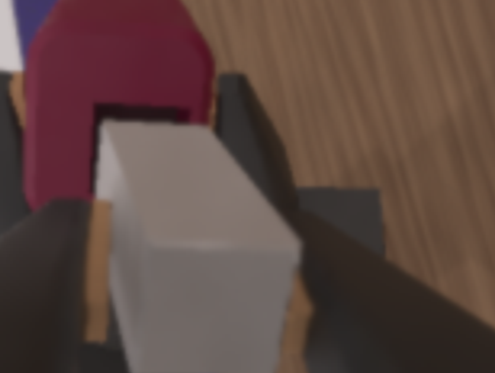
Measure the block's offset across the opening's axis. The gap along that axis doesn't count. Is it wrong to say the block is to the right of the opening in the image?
No
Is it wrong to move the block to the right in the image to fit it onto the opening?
Yes
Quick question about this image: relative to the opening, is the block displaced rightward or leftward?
It's displaced rightward.
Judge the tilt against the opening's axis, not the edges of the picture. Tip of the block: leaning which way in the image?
Left
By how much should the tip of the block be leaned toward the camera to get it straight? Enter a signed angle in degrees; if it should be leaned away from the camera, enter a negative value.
-1.7°
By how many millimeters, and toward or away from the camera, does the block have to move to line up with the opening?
2 mm away from the camera.
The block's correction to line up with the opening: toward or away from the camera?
Away
